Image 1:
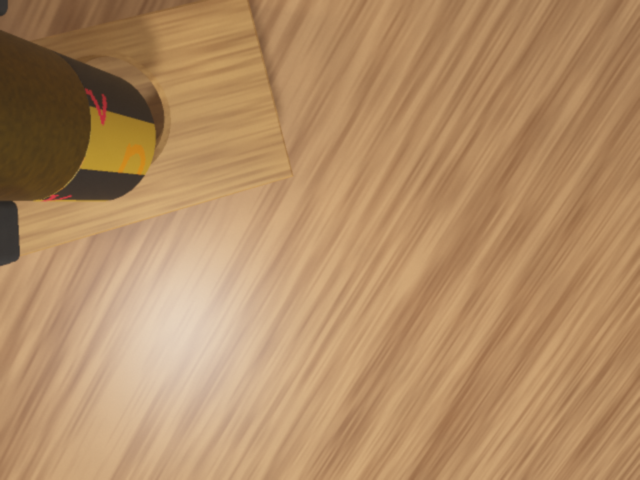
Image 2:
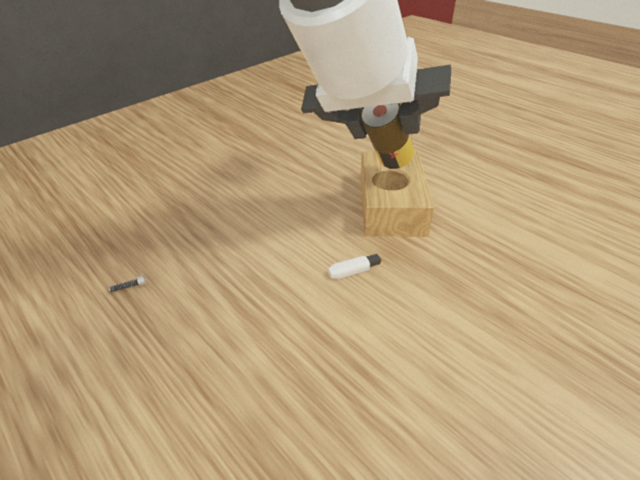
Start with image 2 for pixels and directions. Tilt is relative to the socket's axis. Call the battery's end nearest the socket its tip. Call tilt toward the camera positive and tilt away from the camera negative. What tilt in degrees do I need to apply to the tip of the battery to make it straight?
+26°

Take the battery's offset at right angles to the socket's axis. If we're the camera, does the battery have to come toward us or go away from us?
toward us

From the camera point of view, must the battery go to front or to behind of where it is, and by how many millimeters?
To front, 1.4 mm

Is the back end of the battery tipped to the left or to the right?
left

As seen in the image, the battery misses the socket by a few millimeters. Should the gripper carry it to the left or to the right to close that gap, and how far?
To the left, 3.2 mm
